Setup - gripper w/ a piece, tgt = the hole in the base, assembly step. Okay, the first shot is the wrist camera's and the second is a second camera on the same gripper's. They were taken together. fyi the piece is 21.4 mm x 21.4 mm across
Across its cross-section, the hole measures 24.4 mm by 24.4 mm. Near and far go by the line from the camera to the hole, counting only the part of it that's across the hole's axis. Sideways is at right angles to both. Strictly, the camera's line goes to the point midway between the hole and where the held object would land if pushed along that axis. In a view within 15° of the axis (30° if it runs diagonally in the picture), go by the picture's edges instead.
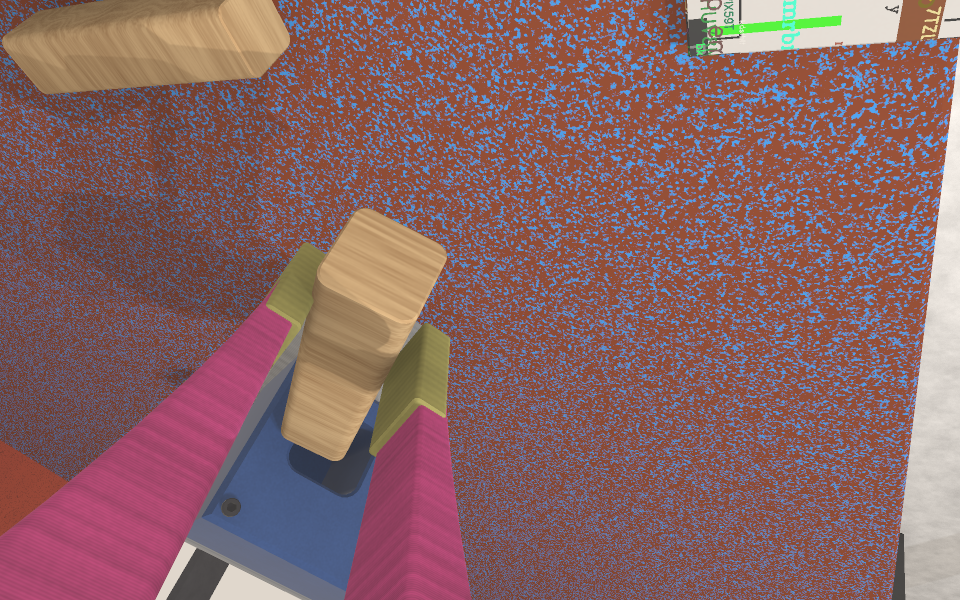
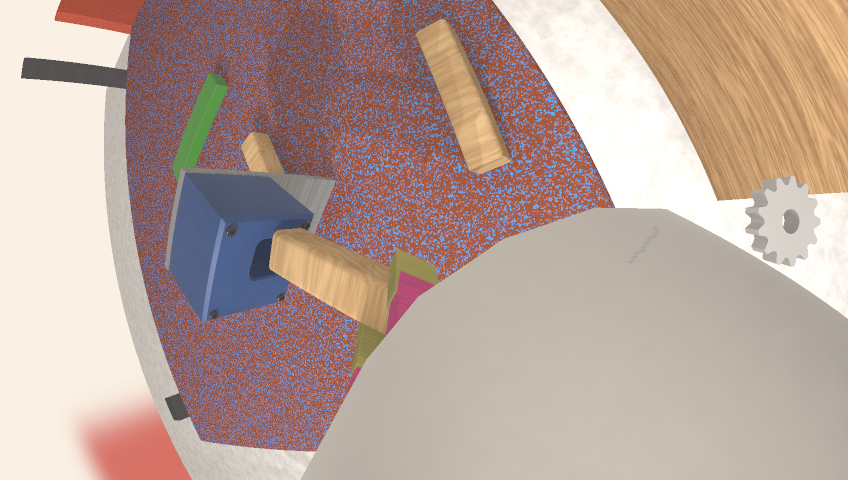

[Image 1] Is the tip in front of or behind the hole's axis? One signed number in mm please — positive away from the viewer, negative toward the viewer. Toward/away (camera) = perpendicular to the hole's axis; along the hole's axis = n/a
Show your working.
Image 1: tip at (324, 420), hole at (336, 446)
Image 2: tip at (286, 248), hole at (272, 258)
Let g be the gap along the axis, d the offset away from image 1's camera, and s the offset downward in image 1
s ≈ -9.0 mm
In image 1 it looks 0.3 mm out along the axis: 0.38 g + 0.92 d + 0.05 s = 0.3
In image 2 it looks 1.7 mm out along the axis: 0.79 g + 0.61 d + 0.09 s = 1.7
Solving: g = 3.7 mm, d = -0.7 mm
Answer: -0.7
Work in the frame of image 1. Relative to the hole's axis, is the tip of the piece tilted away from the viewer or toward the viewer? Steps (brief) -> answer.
Tip at (324, 420)
50 mm back along its center line: (349, 356)
If it were straight, that would be at (389, 379)
The difference has a component of 21.8 px toward the viewer
At about 3.51 px/mm, that's 21.8 / 3.51 = 6.2 mm
Its back end leans asin(6.2 / 50) = 7° that way, so its tip points away from the viewer
Answer: Away
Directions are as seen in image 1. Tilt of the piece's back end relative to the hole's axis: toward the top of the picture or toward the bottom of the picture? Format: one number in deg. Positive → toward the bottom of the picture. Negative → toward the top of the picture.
-12
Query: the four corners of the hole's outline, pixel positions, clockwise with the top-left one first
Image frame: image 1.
(321, 395), (383, 432), (351, 499), (283, 462)
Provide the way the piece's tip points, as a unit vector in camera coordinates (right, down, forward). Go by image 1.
[-0.32, 0.47, 0.82]
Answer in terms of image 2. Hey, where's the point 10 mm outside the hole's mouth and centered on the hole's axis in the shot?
(283, 269)
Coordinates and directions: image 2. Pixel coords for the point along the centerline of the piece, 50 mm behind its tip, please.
(360, 287)
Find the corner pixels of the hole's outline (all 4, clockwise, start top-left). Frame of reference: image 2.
(259, 240), (296, 236), (283, 273), (248, 280)
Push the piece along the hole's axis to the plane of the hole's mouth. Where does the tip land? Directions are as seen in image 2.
(282, 244)
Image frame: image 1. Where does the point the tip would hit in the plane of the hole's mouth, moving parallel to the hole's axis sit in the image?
(320, 422)
